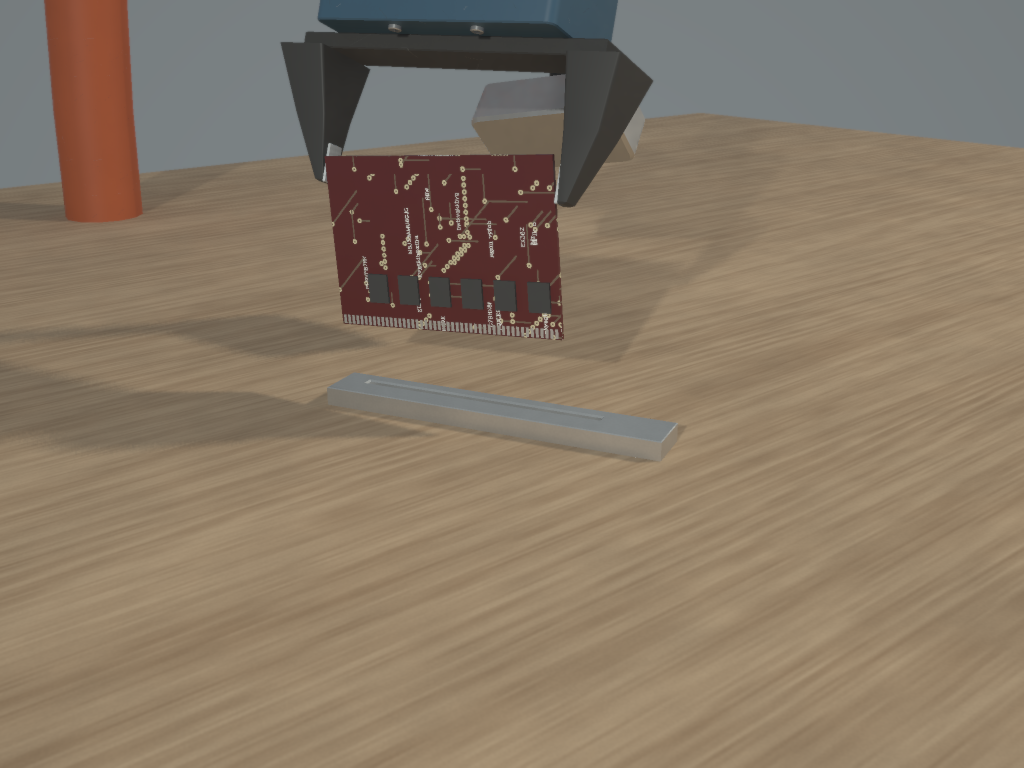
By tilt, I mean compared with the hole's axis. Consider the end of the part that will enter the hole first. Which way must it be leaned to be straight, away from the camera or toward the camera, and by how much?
Away from the camera, 2.1°
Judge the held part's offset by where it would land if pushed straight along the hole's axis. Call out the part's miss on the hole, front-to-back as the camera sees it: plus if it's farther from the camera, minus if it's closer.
+7 mm
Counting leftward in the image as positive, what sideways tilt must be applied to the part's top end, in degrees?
-3.6°
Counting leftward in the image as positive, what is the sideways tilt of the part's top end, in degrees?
3.6°
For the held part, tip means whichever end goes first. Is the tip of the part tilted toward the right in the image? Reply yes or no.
yes
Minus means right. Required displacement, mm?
-12 mm
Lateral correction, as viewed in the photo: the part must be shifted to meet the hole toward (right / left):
Right
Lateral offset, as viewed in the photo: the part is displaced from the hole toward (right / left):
Left
